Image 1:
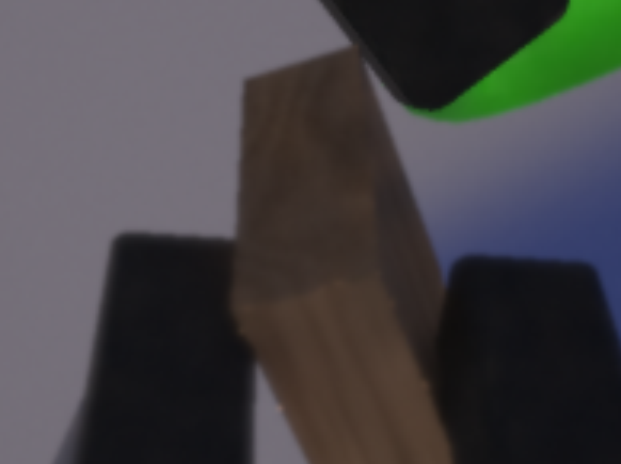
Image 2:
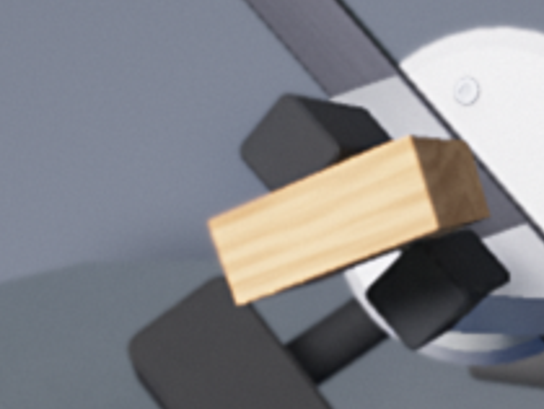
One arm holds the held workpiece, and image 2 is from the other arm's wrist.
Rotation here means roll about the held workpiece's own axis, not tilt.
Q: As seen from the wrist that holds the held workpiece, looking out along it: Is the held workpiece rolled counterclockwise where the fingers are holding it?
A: yes

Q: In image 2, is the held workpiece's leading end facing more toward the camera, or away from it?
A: toward

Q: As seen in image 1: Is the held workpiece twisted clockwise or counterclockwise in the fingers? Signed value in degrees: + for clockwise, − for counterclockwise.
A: -24

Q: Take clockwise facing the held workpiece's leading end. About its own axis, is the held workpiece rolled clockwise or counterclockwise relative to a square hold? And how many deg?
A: clockwise, 24°
